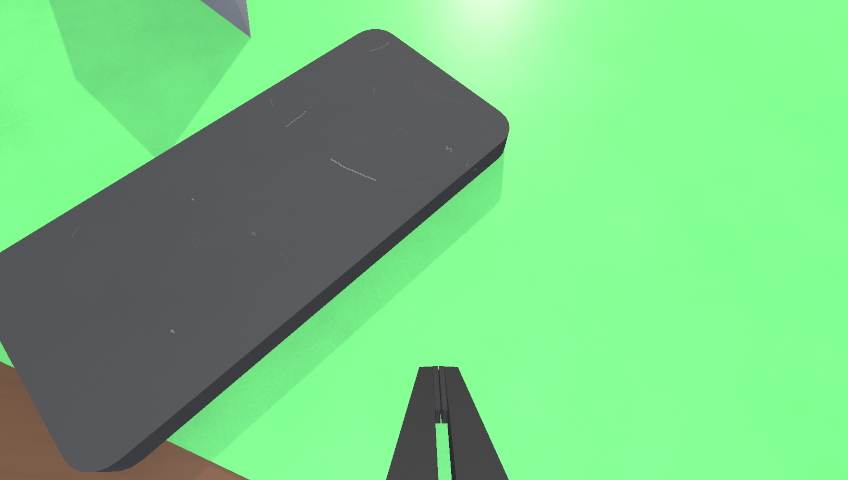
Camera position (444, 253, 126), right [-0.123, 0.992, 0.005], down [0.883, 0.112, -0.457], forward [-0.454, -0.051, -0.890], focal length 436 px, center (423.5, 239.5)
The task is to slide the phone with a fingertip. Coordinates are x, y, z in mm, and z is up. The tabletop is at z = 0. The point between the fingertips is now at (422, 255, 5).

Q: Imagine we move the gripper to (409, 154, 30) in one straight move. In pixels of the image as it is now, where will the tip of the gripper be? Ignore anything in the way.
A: (37, 245)

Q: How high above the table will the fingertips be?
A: 30 mm

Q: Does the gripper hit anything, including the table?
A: No

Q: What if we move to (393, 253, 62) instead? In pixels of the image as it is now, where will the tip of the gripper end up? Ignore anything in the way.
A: (455, 149)
